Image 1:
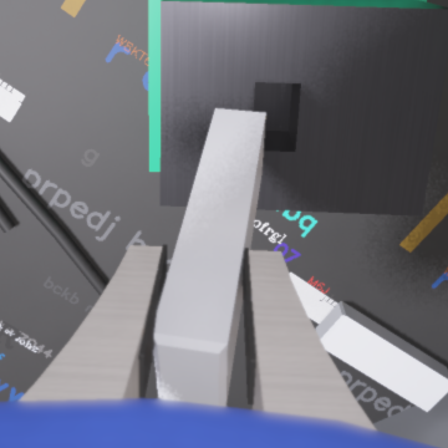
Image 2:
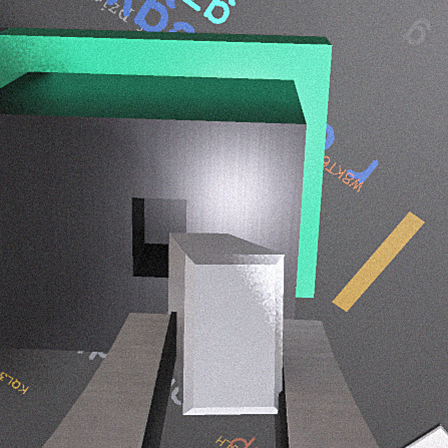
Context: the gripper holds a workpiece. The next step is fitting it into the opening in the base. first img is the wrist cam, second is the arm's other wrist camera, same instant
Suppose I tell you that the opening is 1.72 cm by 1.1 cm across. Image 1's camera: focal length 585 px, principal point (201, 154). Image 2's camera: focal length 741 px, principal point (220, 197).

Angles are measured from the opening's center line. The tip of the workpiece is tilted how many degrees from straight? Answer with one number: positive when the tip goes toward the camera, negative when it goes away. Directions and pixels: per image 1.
+17.7°

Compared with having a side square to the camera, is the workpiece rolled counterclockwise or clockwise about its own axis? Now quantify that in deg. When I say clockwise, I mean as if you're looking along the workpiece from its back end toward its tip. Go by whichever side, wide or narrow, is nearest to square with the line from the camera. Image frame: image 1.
counterclockwise, 8.0 degrees

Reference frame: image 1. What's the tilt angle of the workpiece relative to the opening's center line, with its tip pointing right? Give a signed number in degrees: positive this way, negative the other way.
11.6

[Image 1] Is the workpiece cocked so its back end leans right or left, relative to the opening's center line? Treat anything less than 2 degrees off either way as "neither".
left

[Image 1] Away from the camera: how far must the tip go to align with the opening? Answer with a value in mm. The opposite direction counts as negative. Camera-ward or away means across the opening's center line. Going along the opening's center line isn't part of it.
2
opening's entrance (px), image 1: (275, 117)
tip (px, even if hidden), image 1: (239, 140)
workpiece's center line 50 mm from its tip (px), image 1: (197, 341)
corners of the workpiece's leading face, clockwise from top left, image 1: (220, 110), (261, 113), (257, 168), (220, 164)
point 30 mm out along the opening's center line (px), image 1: (287, 158)
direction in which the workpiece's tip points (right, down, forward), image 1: [0.18, -0.62, 0.77]
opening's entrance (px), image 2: (159, 238)
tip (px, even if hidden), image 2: (197, 279)
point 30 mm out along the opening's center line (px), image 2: (137, 308)
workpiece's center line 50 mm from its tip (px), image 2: (228, 326)
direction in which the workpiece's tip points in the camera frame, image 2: [-0.10, 0.01, 1.00]
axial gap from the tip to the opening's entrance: 19 mm
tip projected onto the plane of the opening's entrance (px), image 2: (204, 239)
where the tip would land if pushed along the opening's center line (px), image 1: (238, 117)

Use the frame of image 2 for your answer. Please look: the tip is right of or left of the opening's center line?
right

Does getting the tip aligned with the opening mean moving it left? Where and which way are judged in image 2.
yes

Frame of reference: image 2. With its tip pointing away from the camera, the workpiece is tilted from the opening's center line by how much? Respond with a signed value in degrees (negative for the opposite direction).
20.9
